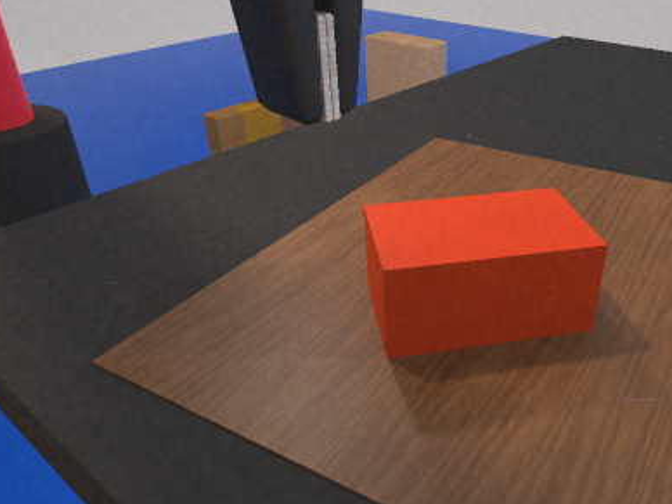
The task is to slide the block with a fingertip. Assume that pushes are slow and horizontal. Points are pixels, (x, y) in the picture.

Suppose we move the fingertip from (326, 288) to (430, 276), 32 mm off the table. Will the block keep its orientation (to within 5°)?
No.
